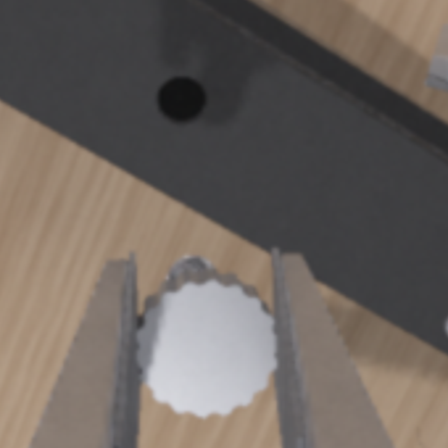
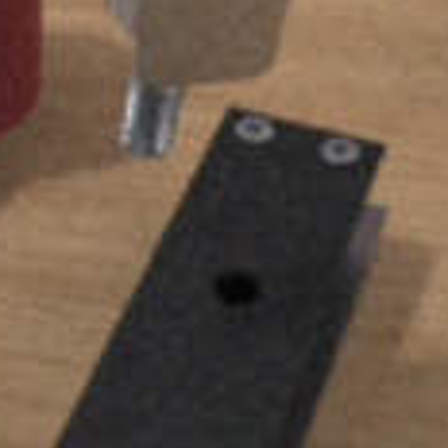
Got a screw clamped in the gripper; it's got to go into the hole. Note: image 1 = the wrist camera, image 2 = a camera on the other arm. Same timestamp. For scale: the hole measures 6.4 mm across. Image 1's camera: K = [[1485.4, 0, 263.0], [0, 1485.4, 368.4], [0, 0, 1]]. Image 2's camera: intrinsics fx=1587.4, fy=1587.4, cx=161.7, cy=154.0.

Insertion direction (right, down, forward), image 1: [-0.06, -0.47, 0.88]
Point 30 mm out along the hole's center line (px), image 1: [186, 187]
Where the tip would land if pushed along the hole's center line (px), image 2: [142, 304]
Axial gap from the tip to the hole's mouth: 26.8 mm
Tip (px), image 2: [146, 143]

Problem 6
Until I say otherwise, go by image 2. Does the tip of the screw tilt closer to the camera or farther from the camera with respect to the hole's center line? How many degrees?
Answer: 0.3 degrees farther

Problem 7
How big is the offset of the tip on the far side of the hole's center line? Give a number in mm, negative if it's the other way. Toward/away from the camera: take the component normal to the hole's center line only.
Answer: -3.9

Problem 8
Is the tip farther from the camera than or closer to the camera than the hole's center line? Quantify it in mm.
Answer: 3.9 mm closer
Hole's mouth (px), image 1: [181, 100]

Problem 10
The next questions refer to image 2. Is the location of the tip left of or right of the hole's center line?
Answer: Left
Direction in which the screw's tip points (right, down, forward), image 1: [-0.11, -0.35, 0.93]
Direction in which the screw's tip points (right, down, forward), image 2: [-0.16, 0.73, 0.67]
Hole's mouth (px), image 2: [237, 286]
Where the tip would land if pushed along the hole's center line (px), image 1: [188, 192]
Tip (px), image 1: [192, 279]
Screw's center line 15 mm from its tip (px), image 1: [201, 321]
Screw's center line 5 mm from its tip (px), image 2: [153, 110]

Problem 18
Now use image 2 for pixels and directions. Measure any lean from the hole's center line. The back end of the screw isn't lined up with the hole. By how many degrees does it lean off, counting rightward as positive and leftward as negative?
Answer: +7.8°

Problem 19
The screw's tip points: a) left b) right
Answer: a
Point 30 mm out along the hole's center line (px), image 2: [252, 104]
